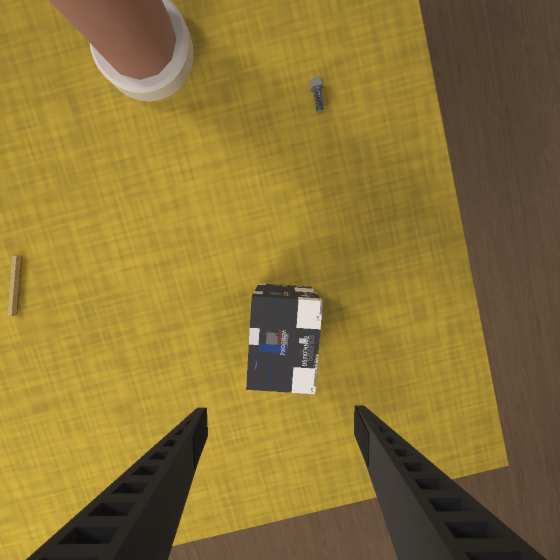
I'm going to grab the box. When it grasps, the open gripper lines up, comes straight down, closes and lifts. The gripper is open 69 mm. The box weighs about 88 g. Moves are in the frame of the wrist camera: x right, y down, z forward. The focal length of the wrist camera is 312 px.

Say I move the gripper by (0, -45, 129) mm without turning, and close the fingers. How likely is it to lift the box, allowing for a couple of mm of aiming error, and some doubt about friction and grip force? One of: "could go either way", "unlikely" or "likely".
likely

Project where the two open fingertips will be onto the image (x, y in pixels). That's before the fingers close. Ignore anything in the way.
(241, 305) and (319, 304)

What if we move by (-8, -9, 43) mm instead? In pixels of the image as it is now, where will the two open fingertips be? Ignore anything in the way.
(211, 374) and (324, 373)

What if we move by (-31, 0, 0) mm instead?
(142, 421) and (289, 419)

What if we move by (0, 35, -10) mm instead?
(202, 511) and (359, 509)

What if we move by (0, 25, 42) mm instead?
(223, 431) and (337, 429)

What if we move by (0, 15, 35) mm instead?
(221, 419) and (339, 418)

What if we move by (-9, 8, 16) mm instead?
(198, 422) and (329, 420)

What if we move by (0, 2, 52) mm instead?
(226, 388) and (334, 386)

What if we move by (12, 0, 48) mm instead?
(244, 386) and (355, 385)
